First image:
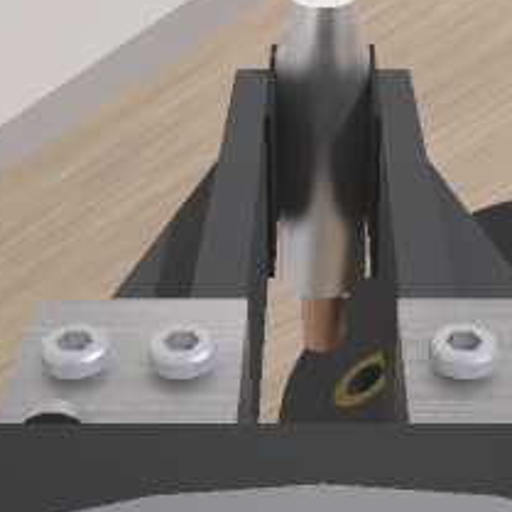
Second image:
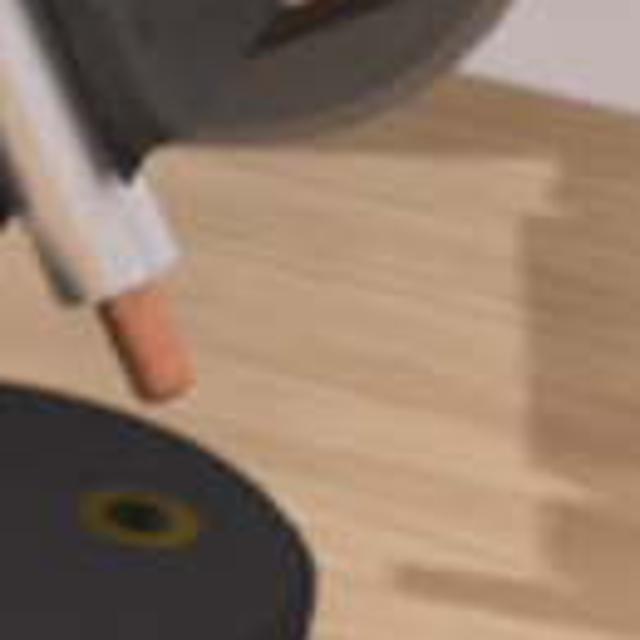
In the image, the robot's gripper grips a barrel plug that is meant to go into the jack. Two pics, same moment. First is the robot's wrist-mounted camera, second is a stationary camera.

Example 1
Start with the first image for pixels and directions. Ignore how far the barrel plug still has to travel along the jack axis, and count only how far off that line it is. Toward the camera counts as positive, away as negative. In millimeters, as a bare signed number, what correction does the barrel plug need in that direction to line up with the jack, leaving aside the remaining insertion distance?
-3.9
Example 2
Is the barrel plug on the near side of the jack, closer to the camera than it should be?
Yes
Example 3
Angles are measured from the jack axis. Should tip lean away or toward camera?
toward
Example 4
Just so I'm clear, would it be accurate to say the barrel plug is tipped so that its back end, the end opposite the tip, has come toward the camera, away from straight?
Yes
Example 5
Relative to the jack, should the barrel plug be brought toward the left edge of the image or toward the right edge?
It should be brought toward the right edge.
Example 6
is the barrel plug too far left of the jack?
yes
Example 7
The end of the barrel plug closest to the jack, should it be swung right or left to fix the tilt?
It should be swung right.
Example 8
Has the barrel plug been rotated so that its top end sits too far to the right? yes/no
yes
